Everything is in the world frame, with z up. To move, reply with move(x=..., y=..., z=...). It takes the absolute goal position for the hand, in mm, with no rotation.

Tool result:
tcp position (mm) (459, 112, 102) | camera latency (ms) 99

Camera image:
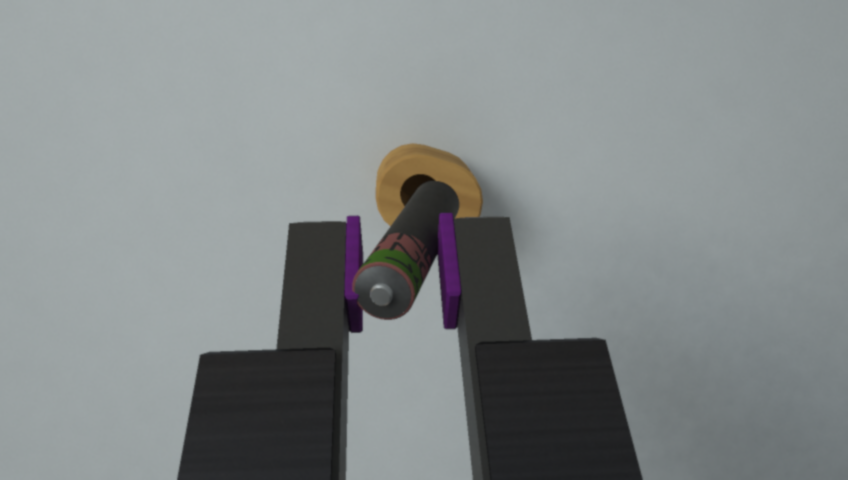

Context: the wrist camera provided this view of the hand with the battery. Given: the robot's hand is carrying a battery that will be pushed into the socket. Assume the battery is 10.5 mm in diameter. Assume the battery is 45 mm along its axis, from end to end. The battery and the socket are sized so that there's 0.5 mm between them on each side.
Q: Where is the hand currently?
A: (459, 112, 102)
